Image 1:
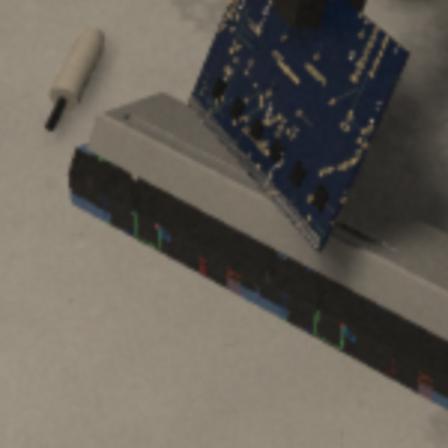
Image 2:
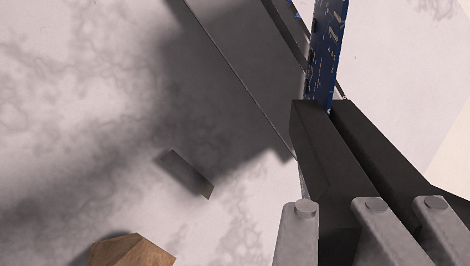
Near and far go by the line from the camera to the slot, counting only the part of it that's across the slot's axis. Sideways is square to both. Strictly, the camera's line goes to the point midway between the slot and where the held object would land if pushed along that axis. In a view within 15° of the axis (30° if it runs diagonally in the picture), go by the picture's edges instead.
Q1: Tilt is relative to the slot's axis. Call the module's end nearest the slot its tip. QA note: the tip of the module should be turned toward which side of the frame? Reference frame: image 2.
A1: Left

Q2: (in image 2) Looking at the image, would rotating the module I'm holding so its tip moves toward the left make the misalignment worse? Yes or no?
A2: No

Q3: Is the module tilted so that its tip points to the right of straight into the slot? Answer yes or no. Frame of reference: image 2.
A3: yes

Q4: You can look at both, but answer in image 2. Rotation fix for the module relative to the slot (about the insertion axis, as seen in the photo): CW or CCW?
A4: CCW

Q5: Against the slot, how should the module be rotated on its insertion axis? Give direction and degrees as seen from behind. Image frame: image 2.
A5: Anticlockwise 36°

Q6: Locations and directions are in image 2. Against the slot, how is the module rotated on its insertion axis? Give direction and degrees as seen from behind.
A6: Clockwise 36°

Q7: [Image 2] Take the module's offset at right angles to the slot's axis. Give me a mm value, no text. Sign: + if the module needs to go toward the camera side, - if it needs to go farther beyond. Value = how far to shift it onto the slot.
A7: 2.7
